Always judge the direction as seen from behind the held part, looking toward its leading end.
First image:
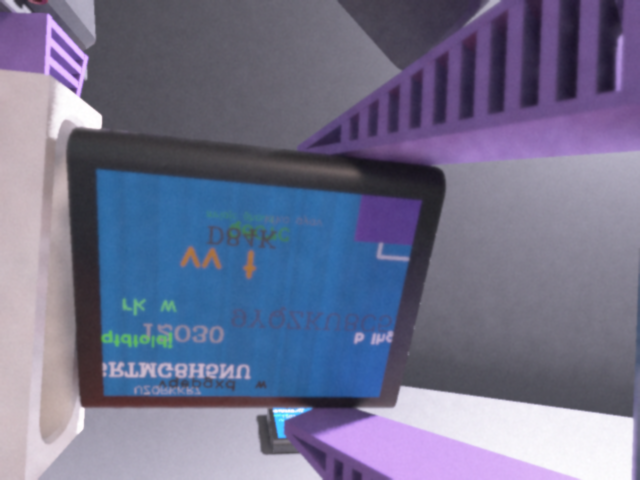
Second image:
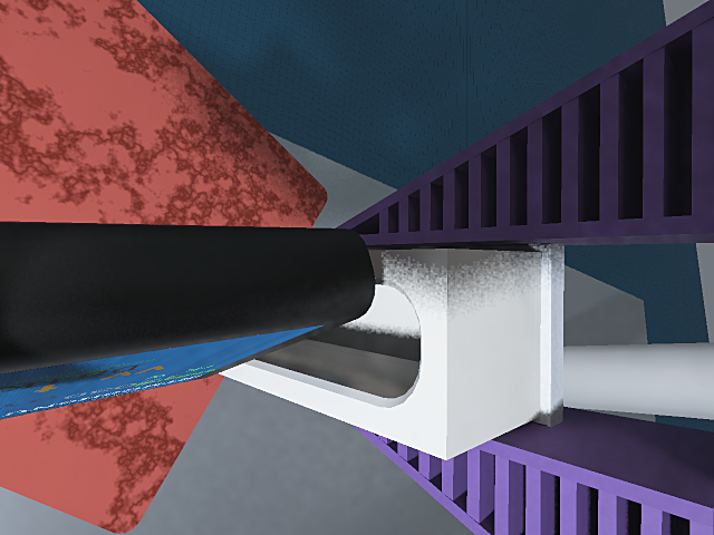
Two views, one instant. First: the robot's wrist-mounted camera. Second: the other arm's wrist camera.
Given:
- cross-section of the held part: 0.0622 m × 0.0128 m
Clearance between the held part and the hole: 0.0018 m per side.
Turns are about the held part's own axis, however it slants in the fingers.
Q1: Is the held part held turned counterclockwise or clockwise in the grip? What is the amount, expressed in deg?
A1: Counterclockwise, 19 deg
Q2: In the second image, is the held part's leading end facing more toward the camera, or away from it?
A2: Away
